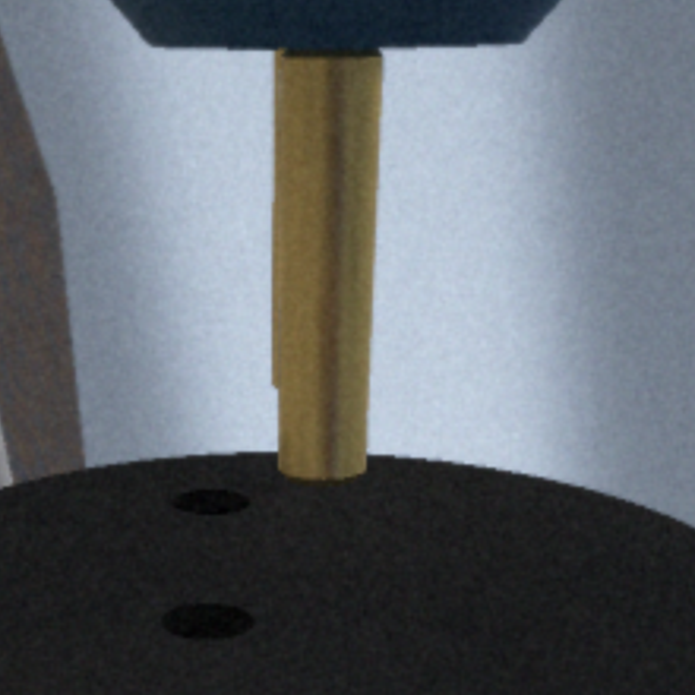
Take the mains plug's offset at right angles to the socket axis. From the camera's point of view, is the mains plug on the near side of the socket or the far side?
The far side.
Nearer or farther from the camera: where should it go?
nearer
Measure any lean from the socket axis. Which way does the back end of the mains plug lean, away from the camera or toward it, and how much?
Away from the camera, 2 degrees.
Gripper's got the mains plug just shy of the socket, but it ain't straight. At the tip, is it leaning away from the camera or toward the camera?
Toward
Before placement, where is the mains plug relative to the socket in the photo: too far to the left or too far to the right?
It's too far to the right.
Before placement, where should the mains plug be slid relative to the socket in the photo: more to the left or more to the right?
It should be slid more to the left.
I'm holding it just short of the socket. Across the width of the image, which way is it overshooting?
To the right.
